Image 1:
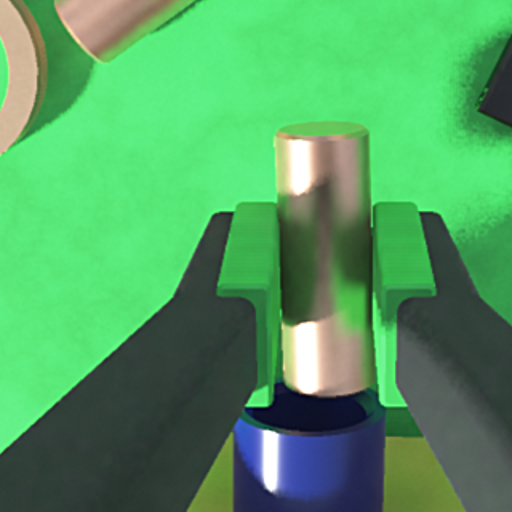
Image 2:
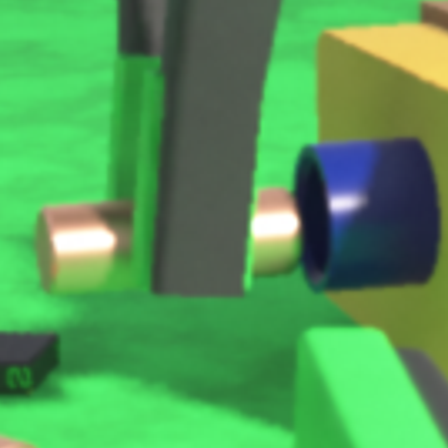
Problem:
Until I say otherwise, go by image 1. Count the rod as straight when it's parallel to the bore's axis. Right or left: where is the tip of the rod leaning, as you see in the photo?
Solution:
right

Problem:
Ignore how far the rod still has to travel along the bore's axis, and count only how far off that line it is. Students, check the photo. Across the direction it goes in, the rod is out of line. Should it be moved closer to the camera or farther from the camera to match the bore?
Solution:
Closer

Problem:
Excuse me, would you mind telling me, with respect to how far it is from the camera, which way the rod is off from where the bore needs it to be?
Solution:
Too far from the camera

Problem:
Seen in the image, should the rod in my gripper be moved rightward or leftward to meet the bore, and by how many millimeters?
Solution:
Leftward, 3 mm

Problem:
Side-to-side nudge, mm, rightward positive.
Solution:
-3 mm
